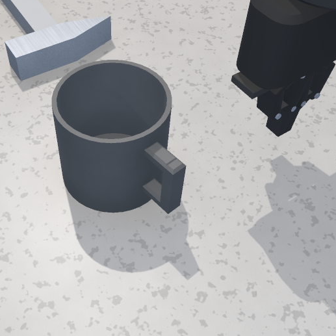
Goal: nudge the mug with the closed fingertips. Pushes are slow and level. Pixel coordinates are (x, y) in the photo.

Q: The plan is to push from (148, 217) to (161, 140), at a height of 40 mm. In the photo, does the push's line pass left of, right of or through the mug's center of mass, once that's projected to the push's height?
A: Right of it

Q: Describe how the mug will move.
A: It slides, and turns counterclockwise by about 50° (seen from above).
